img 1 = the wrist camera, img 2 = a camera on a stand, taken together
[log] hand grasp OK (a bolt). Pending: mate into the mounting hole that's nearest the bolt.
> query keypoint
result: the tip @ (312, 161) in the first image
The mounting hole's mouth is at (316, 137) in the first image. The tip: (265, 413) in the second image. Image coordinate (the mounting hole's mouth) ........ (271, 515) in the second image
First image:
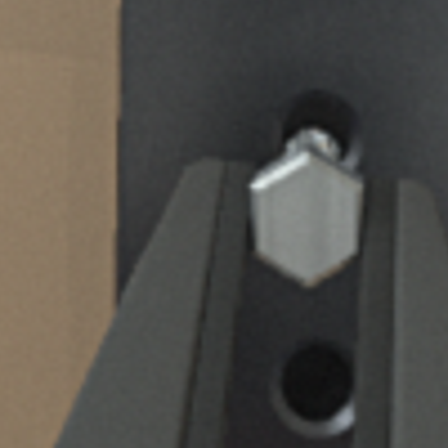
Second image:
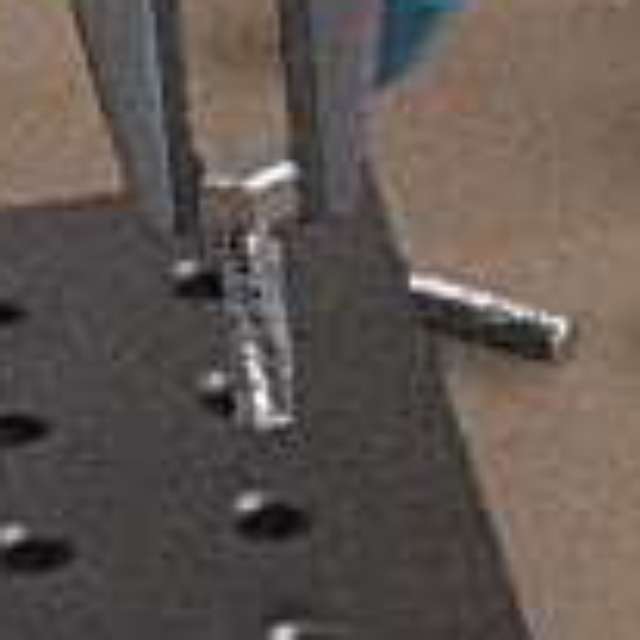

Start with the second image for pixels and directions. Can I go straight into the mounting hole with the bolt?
Yes. It's lined up and straight, so guide it straight in.
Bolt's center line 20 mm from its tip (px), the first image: (308, 208)
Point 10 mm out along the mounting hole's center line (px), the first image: (315, 156)
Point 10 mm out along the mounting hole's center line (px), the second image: (262, 413)
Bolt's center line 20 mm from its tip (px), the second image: (247, 204)
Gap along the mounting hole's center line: 9.8 mm
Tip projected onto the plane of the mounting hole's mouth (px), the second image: (273, 512)
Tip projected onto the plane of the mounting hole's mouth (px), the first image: (313, 142)
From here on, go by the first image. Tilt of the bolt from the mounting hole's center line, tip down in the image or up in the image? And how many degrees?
0°
